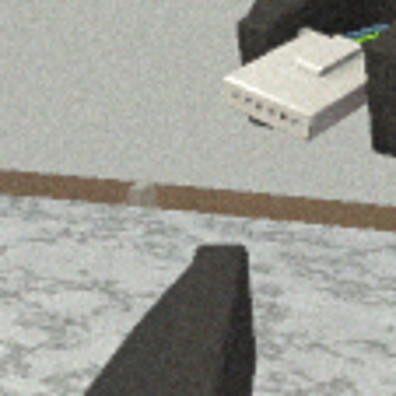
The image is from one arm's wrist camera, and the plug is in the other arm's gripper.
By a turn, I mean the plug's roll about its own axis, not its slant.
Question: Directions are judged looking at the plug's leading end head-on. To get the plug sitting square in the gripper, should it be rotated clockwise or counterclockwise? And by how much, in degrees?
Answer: counterclockwise, 12°
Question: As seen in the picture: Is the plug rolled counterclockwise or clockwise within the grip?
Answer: clockwise
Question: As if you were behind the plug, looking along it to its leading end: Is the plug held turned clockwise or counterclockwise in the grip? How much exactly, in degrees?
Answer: counterclockwise, 12°
